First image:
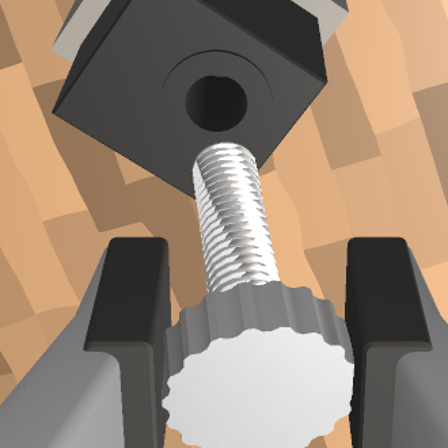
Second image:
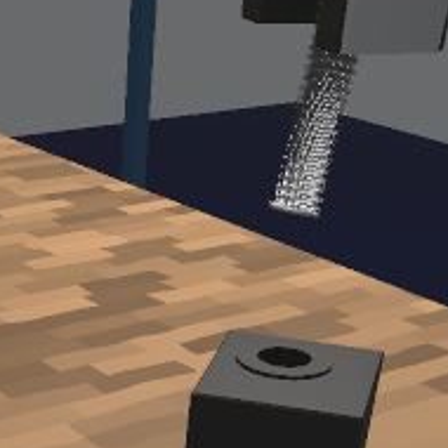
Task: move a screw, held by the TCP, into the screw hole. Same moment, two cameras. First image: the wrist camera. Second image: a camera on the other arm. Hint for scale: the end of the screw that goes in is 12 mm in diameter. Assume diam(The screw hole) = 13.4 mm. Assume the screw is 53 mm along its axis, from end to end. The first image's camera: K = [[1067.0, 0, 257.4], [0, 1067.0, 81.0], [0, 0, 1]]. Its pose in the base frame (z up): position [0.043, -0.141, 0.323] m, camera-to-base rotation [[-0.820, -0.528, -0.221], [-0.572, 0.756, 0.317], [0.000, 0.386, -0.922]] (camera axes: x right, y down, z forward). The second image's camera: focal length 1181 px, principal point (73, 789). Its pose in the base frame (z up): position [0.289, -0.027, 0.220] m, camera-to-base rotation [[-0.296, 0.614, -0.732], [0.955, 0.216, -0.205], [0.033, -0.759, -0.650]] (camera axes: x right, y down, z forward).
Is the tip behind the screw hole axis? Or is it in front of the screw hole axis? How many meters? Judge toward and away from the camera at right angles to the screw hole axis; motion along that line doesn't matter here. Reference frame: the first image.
in front, 0.0019 m

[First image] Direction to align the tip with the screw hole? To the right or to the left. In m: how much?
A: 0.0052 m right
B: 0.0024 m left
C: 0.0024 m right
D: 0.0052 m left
B

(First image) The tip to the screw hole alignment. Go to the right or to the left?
left

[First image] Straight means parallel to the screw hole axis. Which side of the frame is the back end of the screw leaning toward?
Right

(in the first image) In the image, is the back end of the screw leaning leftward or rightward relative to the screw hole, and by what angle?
Rightward, 8°

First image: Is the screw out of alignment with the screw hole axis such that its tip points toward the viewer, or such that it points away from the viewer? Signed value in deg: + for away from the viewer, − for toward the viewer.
-11

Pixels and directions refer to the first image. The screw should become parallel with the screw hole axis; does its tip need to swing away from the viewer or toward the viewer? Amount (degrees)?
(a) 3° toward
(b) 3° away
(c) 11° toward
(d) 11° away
d

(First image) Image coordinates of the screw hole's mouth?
(216, 103)

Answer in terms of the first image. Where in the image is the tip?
(223, 165)

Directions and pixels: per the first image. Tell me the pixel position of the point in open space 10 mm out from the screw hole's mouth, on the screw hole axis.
(214, 123)

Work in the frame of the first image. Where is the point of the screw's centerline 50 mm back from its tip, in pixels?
(258, 377)

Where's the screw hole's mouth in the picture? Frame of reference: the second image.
(284, 357)

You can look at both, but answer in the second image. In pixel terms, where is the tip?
(293, 212)

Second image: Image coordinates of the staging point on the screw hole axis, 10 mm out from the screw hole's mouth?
(290, 315)

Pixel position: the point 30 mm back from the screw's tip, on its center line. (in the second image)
(332, 61)

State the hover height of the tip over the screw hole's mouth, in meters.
0.0323 m

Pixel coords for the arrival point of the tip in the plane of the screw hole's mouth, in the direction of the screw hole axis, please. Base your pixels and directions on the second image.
(273, 353)

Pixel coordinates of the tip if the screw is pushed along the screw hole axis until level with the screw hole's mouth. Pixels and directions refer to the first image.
(228, 96)

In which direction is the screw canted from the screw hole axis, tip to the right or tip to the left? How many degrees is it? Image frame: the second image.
left, 7°

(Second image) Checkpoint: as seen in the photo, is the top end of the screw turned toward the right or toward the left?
right

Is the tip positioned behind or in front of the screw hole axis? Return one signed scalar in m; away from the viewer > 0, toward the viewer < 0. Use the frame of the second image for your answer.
0.0014

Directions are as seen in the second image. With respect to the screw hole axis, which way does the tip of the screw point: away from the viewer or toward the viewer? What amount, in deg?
toward, 12°

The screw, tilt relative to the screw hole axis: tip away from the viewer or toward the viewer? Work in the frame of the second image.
toward
